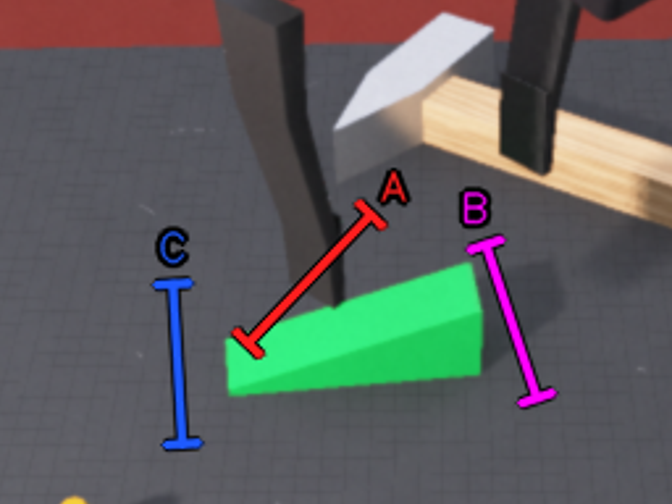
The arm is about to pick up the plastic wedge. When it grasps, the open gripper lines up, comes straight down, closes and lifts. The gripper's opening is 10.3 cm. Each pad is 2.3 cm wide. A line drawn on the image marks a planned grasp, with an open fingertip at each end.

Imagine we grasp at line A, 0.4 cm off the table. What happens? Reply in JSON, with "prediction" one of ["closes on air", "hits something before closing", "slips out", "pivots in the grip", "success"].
{"prediction": "hits something before closing"}
